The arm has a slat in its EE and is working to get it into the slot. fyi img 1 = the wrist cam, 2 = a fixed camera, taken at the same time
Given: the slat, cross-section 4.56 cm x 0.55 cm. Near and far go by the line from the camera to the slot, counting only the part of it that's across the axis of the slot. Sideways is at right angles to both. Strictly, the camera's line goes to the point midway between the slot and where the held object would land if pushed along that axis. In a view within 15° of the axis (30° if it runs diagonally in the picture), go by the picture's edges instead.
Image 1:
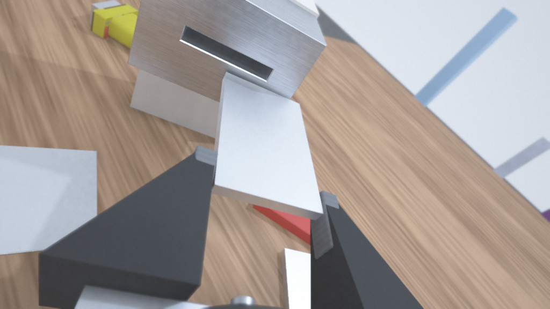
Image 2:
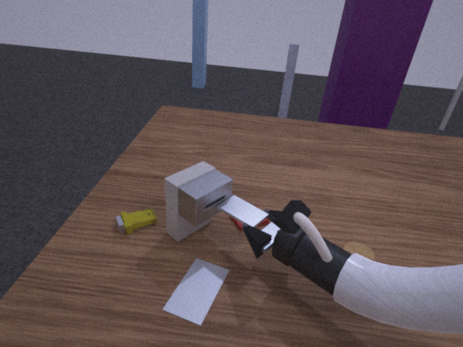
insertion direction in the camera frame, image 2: [-0.73, -0.41, 0.55]
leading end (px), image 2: [225, 201]
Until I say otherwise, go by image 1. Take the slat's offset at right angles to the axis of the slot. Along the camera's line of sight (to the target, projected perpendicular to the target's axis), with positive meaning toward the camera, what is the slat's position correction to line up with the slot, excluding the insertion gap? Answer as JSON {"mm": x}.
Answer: {"mm": 18}
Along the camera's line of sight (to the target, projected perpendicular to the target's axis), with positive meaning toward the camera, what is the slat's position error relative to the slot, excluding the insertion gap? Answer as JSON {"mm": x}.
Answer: {"mm": -18}
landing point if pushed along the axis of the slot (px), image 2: [225, 201]
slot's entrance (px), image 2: [215, 202]
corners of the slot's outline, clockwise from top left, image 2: [205, 206], [225, 194], [225, 198], [205, 209]
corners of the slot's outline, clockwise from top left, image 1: [185, 26], [273, 69], [266, 81], [180, 40]
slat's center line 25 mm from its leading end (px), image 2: [236, 207]
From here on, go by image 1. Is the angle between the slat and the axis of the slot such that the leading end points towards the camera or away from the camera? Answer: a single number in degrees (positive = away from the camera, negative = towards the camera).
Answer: -1
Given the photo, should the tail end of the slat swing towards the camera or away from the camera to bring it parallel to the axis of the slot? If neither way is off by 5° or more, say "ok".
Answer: ok
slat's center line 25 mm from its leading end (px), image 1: [264, 119]
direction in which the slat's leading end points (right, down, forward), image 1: [-0.07, -0.70, 0.71]
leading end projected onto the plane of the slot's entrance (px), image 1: [262, 91]
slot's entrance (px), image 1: [228, 55]
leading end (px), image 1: [262, 92]
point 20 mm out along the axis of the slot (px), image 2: [224, 207]
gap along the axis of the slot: 1 mm
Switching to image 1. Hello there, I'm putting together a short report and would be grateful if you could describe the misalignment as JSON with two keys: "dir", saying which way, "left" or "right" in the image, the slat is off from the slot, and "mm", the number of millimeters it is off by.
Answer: {"dir": "right", "mm": 20}
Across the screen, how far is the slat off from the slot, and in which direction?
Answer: 20 mm to the right
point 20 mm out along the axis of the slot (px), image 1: [224, 74]
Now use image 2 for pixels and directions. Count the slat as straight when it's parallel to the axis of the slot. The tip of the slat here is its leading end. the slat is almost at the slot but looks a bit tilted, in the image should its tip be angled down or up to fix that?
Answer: its tip should be angled up.
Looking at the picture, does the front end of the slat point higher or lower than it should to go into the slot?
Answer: lower
